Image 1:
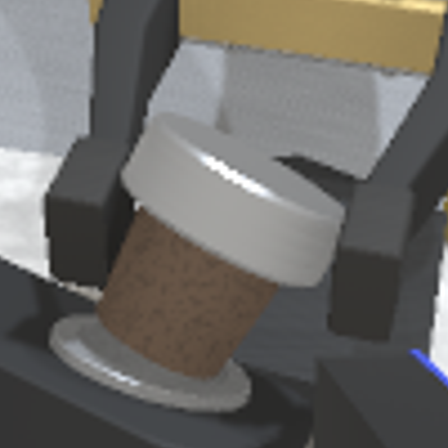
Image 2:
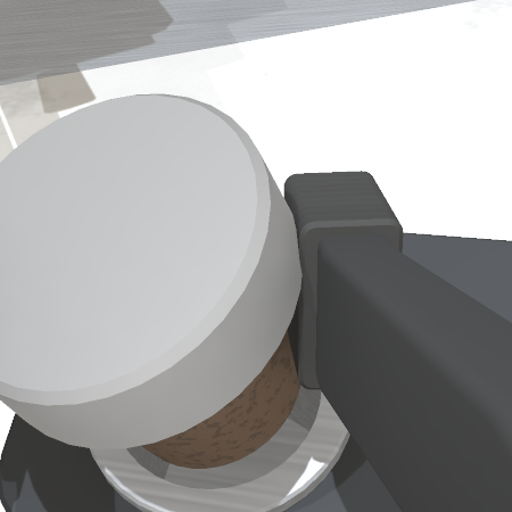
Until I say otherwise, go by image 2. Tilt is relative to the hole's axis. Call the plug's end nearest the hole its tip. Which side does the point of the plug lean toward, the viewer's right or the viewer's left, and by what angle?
The viewer's right, 11°
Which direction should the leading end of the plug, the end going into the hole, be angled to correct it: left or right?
left
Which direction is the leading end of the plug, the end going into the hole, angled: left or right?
right
